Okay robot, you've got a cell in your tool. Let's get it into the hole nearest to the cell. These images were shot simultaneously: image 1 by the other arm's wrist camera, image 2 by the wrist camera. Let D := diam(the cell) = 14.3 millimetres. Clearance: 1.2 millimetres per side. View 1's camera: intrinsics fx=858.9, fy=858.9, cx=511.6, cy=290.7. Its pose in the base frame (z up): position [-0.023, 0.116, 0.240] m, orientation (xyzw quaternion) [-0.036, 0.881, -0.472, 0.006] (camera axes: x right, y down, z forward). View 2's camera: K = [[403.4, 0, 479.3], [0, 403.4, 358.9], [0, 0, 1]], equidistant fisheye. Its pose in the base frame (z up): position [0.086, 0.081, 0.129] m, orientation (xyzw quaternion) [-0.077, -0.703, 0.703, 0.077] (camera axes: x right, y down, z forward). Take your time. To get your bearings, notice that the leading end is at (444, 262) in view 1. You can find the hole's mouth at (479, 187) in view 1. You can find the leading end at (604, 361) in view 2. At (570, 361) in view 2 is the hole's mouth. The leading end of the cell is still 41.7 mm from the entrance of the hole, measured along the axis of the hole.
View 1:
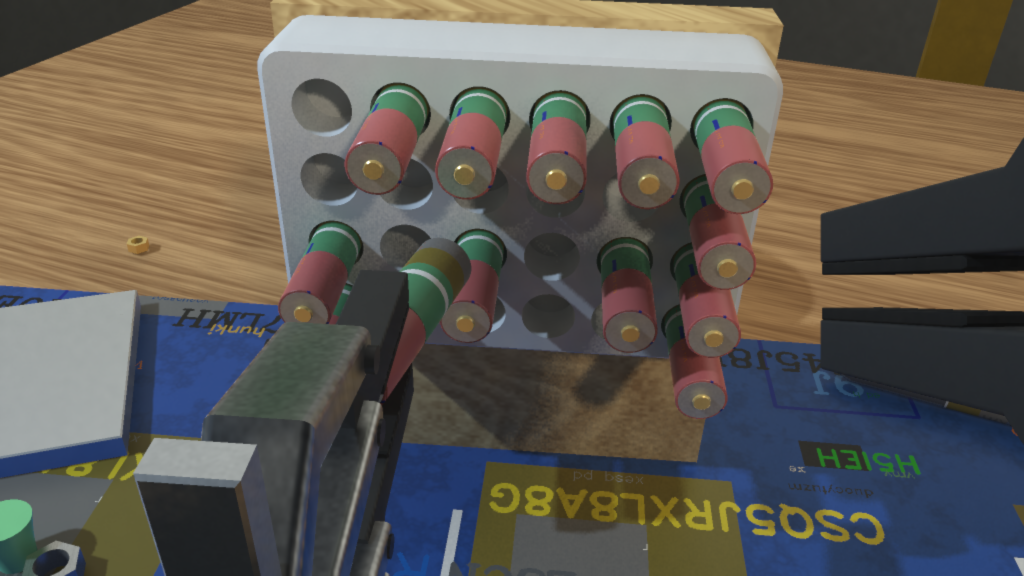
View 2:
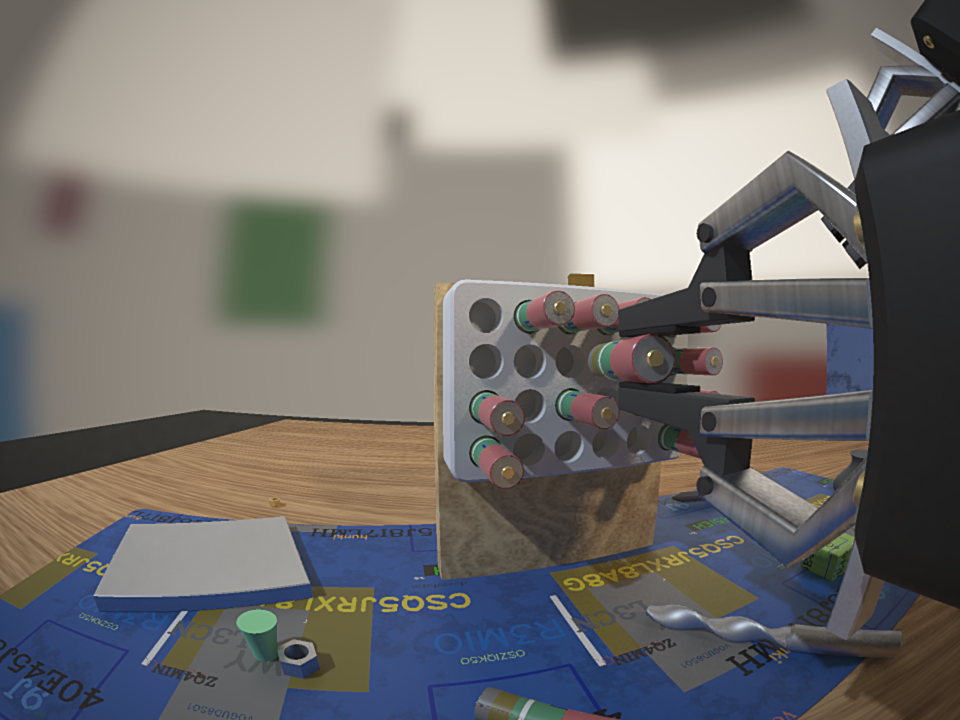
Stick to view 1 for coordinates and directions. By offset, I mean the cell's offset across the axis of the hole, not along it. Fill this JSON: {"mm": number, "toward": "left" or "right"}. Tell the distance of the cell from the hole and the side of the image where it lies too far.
{"mm": 4, "toward": "left"}
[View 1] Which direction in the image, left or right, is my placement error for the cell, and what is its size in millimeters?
Left, 4 mm
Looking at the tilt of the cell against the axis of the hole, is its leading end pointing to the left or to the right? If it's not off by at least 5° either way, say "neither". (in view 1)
right
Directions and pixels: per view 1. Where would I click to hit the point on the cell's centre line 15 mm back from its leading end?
(421, 293)
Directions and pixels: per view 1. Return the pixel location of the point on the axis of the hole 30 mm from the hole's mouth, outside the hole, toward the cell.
(467, 240)
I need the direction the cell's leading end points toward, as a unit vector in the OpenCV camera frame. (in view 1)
[0.30, -0.51, 0.81]
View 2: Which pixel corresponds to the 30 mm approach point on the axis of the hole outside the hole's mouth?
(599, 361)
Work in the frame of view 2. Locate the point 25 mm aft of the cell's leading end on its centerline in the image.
(625, 360)
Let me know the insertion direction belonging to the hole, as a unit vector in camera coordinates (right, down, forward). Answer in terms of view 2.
[-0.22, 0.00, 0.98]
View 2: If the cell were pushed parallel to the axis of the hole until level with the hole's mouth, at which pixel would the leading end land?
(562, 361)
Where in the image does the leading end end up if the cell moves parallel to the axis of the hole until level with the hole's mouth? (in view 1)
(464, 186)
